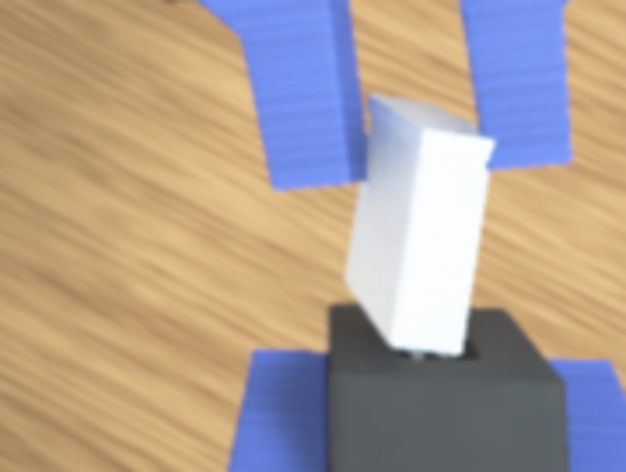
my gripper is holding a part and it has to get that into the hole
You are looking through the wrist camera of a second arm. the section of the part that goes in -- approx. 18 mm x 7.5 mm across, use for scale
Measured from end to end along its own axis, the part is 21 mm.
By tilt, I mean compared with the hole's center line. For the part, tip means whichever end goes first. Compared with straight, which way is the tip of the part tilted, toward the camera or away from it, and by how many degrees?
Away from the camera, 6°

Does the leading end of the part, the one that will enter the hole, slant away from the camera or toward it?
away

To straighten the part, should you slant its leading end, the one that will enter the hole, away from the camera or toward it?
toward

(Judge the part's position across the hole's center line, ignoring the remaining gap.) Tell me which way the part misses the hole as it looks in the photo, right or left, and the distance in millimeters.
Left, 3.4 millimeters

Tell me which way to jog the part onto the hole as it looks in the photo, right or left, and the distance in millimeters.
Right, 3.4 millimeters

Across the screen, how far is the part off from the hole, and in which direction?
3.4 mm to the left

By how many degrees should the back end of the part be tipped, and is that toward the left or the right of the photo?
10°, toward the left.

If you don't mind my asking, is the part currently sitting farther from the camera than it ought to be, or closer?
closer

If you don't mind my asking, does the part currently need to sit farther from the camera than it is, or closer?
farther

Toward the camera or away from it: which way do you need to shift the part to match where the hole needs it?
Away
